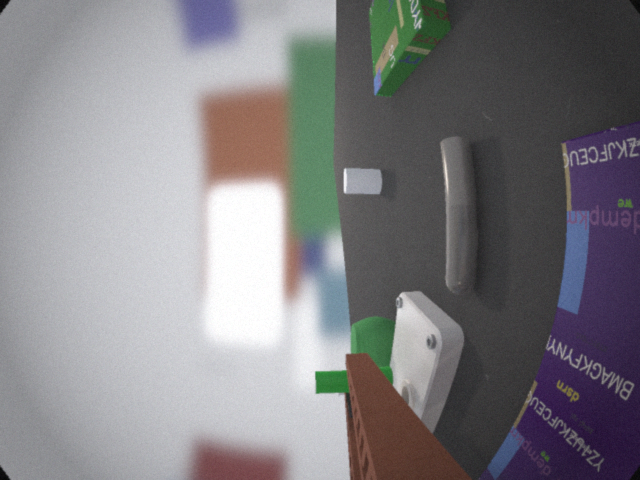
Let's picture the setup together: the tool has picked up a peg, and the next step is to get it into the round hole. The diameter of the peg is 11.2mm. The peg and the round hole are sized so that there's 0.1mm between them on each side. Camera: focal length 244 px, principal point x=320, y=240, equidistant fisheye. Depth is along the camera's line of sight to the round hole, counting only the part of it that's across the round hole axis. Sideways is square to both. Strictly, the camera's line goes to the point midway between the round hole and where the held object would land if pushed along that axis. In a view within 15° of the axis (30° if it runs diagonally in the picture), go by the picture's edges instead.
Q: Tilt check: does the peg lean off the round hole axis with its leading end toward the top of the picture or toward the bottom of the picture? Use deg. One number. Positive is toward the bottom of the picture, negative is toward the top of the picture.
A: -1.2

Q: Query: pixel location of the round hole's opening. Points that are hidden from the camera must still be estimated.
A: x=405, y=396

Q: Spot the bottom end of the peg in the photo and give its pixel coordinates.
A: x=390, y=377

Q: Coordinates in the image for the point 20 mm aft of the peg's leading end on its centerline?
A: x=349, y=381

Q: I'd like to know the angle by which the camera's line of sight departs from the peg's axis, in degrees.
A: 73.8

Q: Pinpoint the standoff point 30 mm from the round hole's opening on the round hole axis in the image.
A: x=343, y=402

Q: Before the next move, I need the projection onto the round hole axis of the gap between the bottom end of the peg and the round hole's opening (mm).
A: 7.1

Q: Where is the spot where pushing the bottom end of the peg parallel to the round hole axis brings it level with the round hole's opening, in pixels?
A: x=403, y=375
